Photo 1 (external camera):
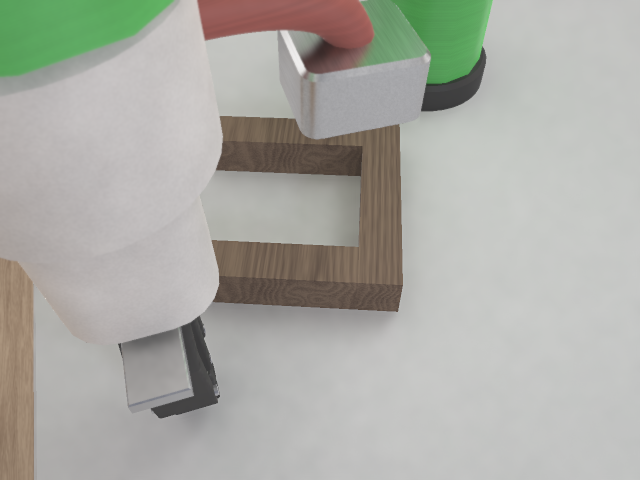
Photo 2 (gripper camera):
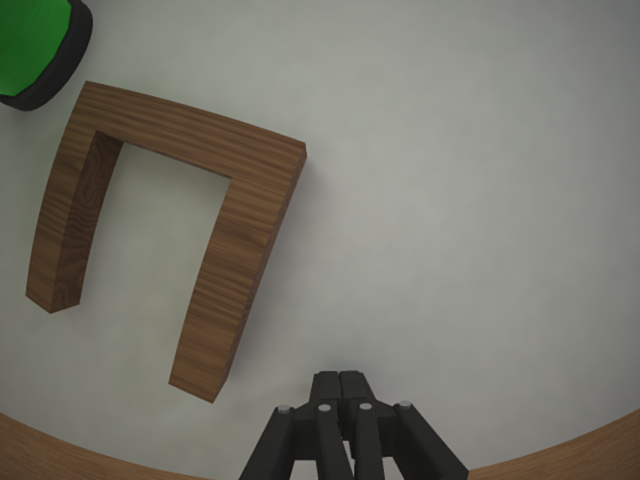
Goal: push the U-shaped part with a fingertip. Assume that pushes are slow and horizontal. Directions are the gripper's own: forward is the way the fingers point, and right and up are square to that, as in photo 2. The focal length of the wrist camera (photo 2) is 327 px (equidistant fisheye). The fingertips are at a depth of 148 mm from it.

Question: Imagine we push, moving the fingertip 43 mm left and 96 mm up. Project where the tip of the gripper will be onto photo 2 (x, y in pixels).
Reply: [243, 190]

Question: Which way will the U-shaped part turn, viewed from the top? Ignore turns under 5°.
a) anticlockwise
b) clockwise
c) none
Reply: a

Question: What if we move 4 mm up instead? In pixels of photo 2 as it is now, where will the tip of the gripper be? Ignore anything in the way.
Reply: [338, 384]
